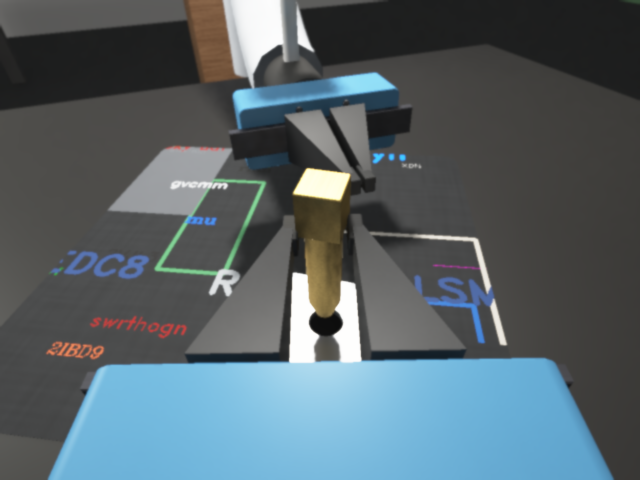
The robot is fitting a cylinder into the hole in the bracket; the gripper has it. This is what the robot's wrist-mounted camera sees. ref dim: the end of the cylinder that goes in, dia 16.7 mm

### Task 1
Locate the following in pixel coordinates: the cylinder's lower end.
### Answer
(324,310)
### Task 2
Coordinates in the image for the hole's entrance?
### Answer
(326,321)
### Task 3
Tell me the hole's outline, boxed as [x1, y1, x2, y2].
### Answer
[308, 308, 343, 335]
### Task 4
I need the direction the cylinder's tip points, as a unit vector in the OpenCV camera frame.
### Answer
[0.02, 0.75, 0.67]
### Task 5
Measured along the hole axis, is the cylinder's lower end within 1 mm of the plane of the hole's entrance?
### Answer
no
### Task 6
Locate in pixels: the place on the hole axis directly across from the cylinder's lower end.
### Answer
(325,307)
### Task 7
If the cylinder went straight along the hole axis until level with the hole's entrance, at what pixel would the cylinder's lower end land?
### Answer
(325,324)
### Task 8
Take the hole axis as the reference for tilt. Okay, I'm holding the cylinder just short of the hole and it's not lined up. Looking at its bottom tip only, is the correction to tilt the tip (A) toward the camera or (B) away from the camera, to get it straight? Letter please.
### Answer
A
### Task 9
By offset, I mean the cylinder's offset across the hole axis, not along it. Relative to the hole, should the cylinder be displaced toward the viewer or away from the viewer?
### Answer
Away from the viewer
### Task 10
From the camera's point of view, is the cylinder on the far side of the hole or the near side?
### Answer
The near side
